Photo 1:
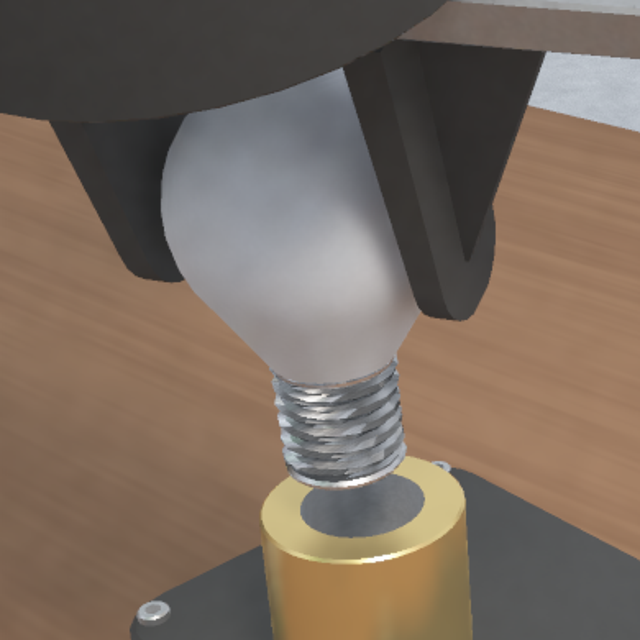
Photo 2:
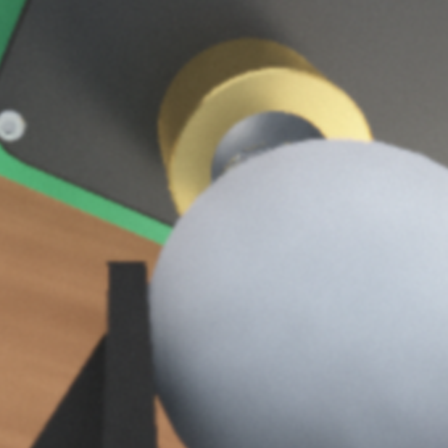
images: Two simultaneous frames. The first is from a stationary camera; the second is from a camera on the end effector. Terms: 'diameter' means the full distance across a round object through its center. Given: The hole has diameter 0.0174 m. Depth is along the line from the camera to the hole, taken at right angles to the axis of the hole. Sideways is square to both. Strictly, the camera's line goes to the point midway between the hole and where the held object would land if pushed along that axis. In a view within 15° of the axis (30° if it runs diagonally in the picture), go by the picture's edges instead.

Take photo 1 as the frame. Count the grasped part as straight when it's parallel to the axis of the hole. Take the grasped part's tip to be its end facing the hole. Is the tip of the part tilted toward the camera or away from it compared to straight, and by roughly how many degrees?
Away from the camera, 2°

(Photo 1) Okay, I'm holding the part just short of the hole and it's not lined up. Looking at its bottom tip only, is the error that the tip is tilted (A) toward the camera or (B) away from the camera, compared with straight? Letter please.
B

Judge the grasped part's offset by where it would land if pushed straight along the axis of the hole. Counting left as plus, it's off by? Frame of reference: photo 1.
1.8 mm

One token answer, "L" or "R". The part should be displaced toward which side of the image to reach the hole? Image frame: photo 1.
R

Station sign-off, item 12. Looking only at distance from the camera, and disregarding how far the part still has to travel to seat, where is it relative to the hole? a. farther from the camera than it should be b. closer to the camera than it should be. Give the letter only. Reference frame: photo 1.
b

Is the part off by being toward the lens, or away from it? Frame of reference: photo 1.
Toward the lens, 0.9 mm.

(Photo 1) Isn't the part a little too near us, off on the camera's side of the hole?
Yes
